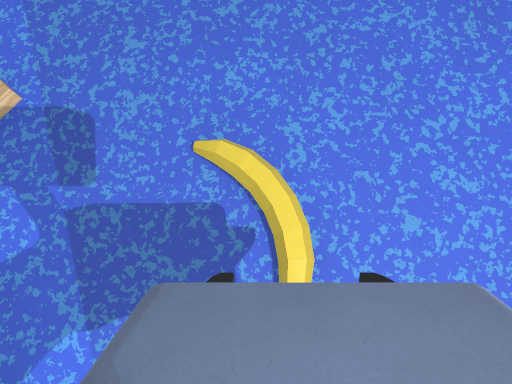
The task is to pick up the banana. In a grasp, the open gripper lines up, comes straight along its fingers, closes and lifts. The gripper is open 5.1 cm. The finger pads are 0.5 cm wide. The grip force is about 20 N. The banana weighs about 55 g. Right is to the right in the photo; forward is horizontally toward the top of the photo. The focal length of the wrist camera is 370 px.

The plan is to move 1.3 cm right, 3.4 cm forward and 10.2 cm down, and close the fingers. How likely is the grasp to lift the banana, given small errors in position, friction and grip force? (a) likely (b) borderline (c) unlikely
b
